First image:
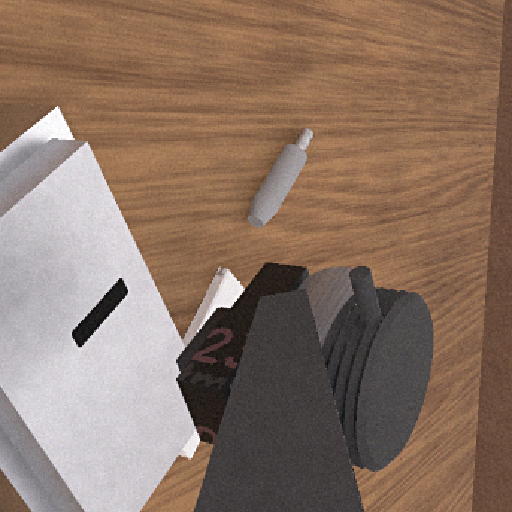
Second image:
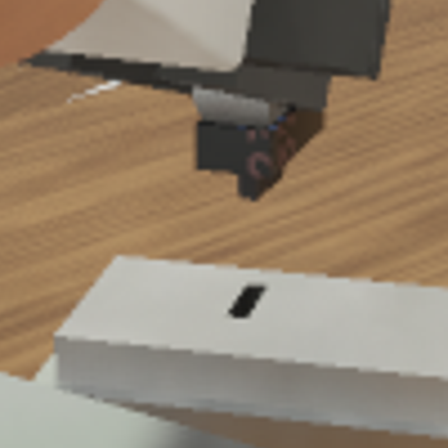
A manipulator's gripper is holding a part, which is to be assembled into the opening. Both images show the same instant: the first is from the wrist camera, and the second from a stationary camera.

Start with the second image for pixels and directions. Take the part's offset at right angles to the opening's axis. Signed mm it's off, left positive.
-3 mm
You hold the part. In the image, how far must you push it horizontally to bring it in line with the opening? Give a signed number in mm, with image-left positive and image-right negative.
+3 mm
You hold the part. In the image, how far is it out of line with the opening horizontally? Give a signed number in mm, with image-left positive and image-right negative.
-3 mm
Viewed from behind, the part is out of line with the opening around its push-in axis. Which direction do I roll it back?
Counterclockwise
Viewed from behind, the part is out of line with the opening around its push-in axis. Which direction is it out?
Clockwise
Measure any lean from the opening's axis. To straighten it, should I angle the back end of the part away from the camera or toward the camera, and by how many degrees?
Toward the camera, 3 degrees
